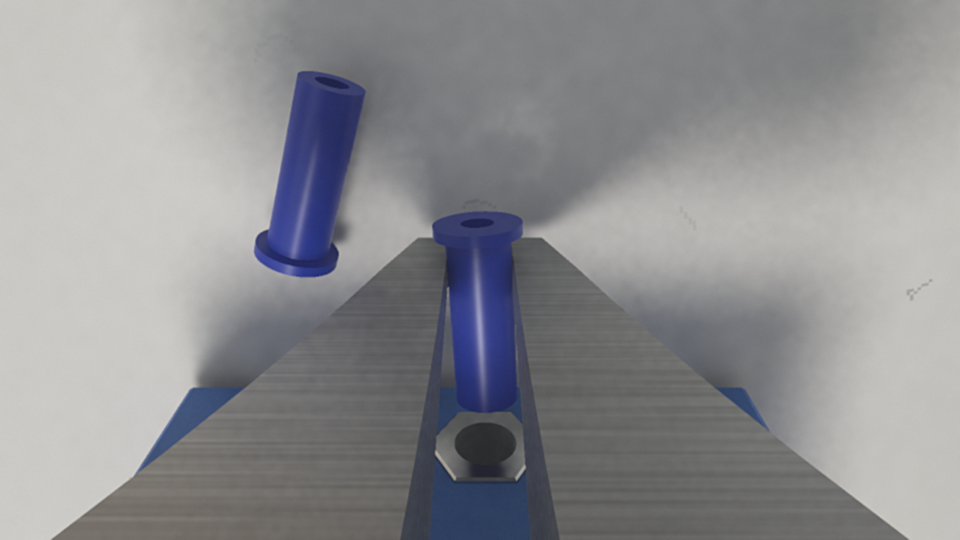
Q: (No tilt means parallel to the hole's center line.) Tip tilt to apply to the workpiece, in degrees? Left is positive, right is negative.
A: +3°

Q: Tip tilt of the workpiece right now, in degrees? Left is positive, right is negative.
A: -3°

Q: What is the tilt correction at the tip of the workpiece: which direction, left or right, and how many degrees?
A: Left, 3°

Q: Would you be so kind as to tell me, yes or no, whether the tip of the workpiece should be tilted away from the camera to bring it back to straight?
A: Yes

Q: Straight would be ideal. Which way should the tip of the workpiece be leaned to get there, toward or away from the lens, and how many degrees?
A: Away from the lens, 7°

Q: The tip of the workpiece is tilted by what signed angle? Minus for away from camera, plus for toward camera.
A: +7°

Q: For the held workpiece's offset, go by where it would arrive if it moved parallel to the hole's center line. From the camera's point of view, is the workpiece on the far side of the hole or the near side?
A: The far side
